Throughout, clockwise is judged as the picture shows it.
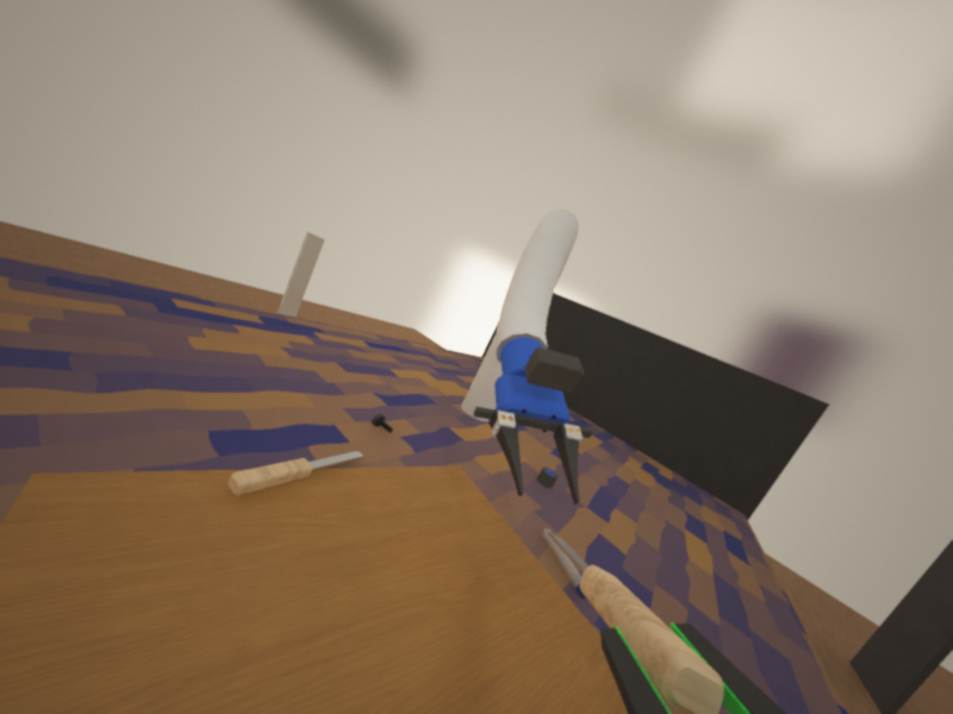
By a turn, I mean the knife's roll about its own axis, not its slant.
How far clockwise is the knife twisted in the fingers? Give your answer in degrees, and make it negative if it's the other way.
+31
